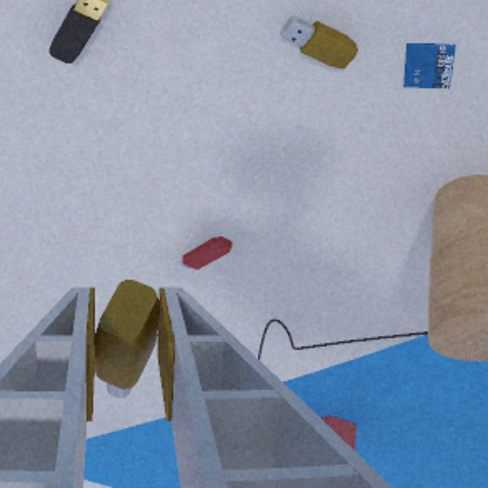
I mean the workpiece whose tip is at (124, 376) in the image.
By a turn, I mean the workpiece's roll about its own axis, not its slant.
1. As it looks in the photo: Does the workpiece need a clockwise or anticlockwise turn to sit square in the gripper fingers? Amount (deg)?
Anticlockwise, 25°

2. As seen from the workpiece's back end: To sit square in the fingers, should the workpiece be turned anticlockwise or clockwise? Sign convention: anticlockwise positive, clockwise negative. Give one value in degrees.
25
